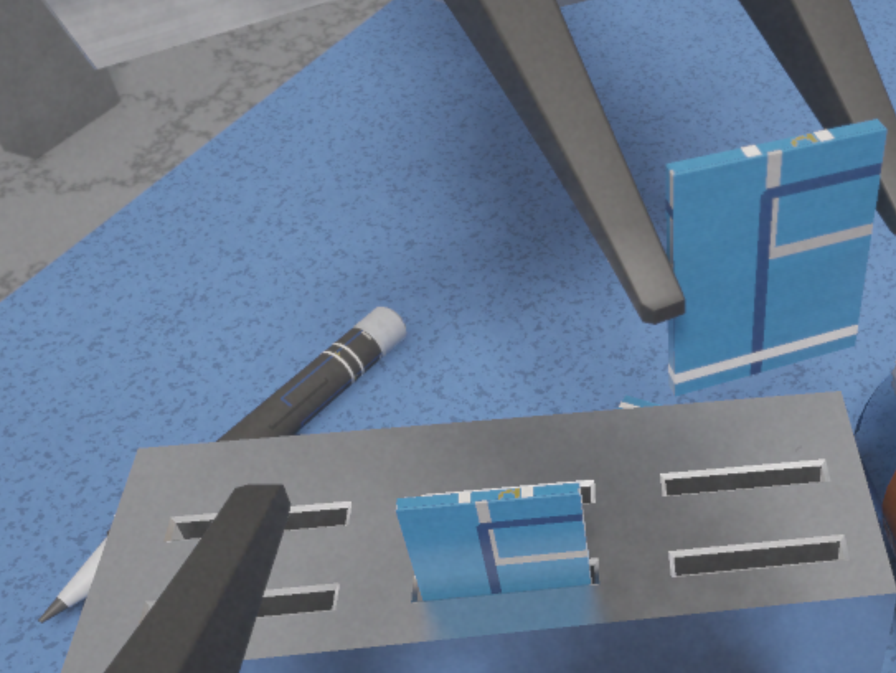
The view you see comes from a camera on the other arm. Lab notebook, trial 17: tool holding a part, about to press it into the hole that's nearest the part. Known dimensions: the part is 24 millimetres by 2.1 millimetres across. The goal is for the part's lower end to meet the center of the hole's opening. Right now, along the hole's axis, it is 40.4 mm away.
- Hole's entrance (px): (759, 555)
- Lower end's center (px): (763, 366)
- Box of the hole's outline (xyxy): [673, 538, 845, 573]
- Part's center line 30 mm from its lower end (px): (778, 161)
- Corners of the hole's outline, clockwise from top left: (673, 554), (840, 538), (845, 556), (675, 573)
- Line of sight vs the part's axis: 45 deg
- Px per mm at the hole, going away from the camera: 5.5
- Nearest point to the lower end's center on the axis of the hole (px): (770, 359)
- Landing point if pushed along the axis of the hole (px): (753, 562)
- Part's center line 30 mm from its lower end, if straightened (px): (774, 159)
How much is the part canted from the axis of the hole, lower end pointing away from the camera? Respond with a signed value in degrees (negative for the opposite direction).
1
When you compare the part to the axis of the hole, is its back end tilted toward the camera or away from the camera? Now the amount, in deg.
Toward, 1 deg
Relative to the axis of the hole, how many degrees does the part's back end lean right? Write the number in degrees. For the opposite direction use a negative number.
1
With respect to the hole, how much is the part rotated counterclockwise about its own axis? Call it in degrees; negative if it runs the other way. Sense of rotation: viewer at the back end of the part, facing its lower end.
15
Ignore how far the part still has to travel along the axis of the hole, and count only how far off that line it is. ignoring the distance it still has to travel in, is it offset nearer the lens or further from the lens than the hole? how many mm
nearer the lens, 1.3 mm
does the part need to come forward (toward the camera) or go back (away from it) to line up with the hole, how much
back, 1.3 mm
